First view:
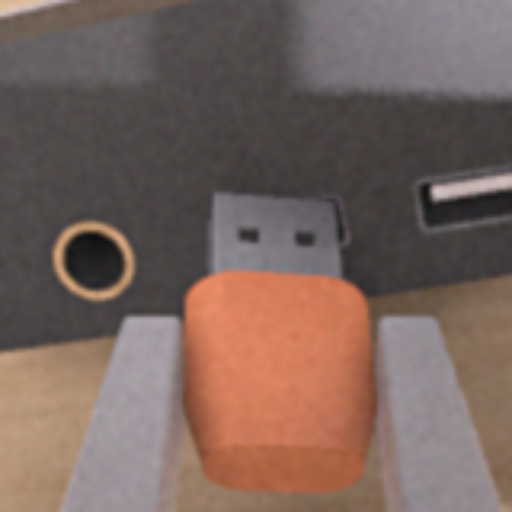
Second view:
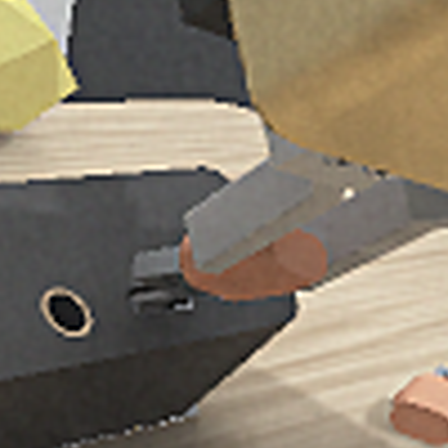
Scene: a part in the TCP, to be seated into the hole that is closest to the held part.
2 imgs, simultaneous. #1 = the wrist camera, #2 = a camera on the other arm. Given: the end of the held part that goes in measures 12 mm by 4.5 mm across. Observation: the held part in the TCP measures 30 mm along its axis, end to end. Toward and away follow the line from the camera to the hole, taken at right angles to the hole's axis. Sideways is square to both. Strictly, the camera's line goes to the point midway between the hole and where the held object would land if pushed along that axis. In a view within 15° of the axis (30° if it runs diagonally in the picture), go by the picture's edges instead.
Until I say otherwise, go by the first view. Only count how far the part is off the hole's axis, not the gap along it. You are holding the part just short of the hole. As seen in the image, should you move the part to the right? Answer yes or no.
Yes
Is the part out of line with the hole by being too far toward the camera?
Yes
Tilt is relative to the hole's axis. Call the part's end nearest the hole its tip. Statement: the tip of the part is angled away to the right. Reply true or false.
false
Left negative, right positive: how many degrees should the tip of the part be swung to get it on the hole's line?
14°
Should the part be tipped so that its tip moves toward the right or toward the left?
Its tip should move toward the right.
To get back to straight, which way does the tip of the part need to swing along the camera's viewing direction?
Away from the camera
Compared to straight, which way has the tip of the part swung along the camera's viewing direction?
Toward the camera
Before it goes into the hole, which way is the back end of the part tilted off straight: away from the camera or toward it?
The back end is tilted 22° away from the camera.
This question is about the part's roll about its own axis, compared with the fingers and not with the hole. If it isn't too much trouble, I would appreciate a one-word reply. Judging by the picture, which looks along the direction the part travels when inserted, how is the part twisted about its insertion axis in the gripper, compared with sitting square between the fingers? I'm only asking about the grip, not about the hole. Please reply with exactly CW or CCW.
CW
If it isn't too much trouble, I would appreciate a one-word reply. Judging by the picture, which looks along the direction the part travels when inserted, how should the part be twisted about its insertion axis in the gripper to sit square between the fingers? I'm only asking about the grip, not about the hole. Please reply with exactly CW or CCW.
CCW
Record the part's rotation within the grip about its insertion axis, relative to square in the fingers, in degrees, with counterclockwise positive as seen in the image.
-8°
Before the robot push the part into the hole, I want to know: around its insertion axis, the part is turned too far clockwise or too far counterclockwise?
Too far clockwise
